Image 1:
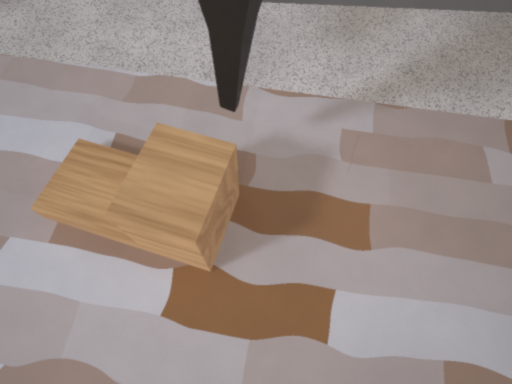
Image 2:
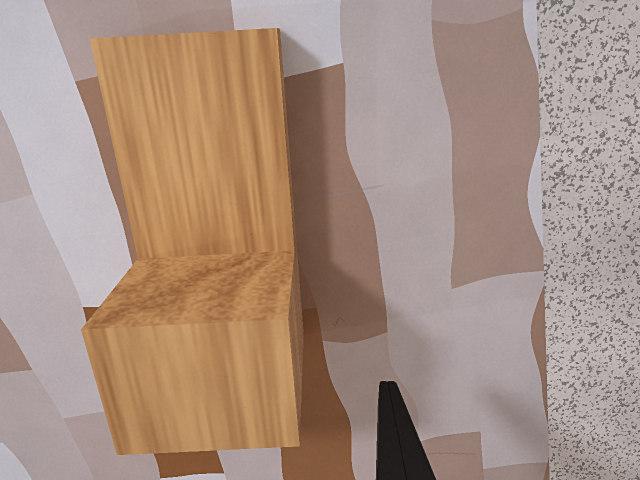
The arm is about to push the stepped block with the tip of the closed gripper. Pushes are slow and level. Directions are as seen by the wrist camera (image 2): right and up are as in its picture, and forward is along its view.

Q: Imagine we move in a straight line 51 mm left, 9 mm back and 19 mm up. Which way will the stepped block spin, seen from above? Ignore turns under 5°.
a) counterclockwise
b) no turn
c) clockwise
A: b

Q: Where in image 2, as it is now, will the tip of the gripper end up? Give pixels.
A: (215, 334)

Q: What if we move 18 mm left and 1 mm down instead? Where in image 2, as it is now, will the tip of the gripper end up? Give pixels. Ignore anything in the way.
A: (326, 394)

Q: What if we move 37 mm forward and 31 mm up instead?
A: (373, 281)
